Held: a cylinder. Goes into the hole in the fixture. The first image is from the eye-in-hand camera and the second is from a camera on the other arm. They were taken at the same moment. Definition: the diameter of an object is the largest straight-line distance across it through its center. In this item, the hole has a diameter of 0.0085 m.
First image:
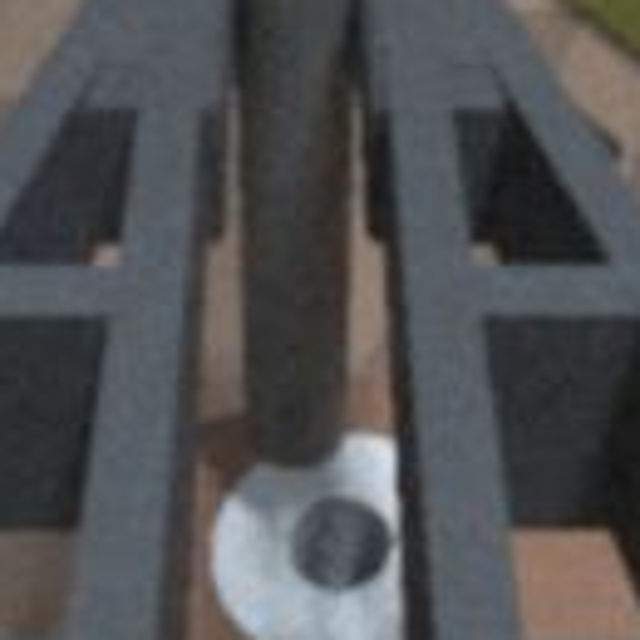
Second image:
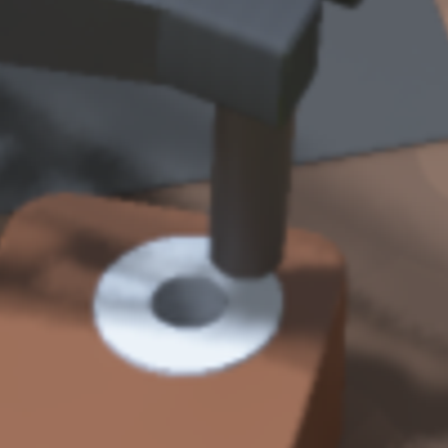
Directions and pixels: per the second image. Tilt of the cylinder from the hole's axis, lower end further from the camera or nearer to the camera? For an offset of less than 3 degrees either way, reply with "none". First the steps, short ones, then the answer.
If it were straight, the cylinder would be seen about 47° from end-on
It's seen about 39° from end-on
Its top leans 47 - 39 = 8° nearer to the camera, so its lower end points further from the camera
Final answer: further
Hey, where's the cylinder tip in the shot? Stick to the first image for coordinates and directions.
[295, 429]
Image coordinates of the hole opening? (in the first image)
[340, 543]
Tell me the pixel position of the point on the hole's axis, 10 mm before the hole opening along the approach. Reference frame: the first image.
[328, 469]
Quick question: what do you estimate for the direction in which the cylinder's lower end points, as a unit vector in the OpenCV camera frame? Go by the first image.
[0.00, 0.84, 0.55]
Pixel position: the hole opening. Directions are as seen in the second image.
[188, 302]
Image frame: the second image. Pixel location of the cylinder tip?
[246, 250]
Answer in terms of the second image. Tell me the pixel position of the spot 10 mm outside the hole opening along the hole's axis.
[187, 233]
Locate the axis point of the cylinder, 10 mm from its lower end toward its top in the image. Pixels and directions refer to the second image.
[250, 188]
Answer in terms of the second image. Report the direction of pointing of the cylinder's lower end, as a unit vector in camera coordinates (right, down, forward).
[0.00, 0.48, 0.88]
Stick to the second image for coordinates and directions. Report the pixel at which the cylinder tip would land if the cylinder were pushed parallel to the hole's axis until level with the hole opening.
[246, 301]
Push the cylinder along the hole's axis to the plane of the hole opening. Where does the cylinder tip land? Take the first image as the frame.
[305, 484]
